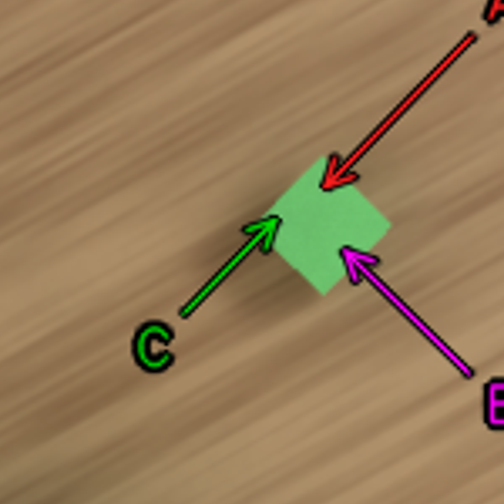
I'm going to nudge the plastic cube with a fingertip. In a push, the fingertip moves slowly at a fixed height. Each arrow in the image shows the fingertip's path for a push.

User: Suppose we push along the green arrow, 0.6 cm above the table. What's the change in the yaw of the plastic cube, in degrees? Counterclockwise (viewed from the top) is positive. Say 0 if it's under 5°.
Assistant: -30
